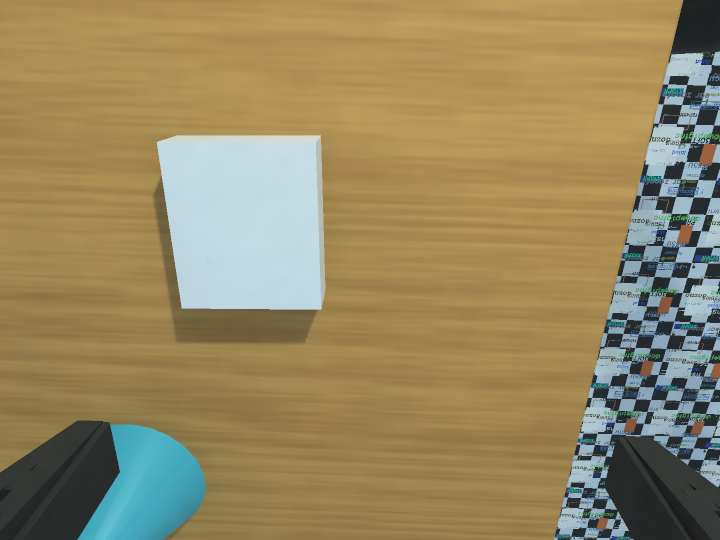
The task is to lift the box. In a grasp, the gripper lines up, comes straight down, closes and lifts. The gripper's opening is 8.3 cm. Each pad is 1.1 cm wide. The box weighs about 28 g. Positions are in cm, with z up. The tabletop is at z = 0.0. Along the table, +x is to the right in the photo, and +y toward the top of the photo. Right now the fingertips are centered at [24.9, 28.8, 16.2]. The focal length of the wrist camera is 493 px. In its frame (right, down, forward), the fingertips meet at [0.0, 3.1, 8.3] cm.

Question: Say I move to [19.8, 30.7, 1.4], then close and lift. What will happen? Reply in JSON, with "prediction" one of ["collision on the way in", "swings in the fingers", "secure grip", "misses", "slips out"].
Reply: {"prediction": "secure grip"}

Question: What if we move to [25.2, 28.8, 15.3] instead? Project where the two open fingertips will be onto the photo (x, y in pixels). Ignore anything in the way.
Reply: [150, 414] and [601, 426]

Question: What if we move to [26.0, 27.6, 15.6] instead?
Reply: [198, 476] and [640, 490]

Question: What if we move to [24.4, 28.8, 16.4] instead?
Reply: [76, 454] and [580, 469]
